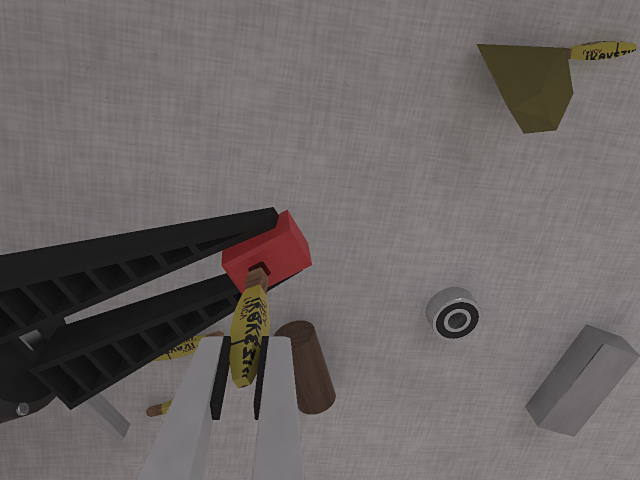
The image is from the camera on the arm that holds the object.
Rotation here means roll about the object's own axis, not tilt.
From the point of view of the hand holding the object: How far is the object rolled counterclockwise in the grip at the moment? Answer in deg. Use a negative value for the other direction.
24

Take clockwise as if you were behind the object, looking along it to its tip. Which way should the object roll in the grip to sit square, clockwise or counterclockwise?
Clockwise

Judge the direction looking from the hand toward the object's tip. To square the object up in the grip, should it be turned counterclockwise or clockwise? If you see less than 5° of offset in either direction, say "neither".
Clockwise
